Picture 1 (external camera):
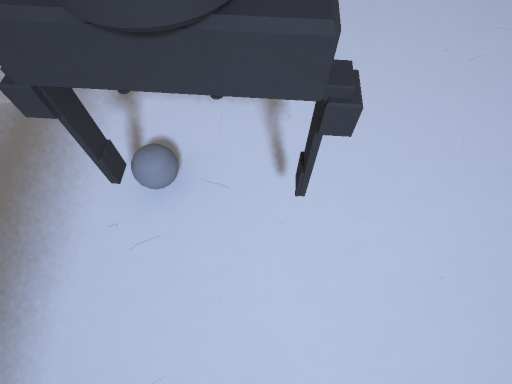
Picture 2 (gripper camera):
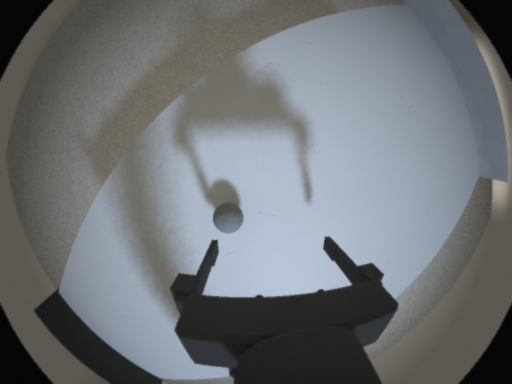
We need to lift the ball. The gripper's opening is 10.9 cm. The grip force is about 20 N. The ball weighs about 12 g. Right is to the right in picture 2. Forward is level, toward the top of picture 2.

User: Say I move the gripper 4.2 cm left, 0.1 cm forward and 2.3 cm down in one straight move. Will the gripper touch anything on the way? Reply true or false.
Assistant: false

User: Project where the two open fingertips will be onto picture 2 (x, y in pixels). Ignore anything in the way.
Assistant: [187, 234] and [281, 234]

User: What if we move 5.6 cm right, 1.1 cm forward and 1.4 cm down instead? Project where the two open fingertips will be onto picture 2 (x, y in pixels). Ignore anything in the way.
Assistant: [273, 230] and [360, 224]

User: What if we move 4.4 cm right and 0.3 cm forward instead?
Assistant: [262, 243] and [357, 236]

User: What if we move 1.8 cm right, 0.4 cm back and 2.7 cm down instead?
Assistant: [238, 238] and [328, 234]
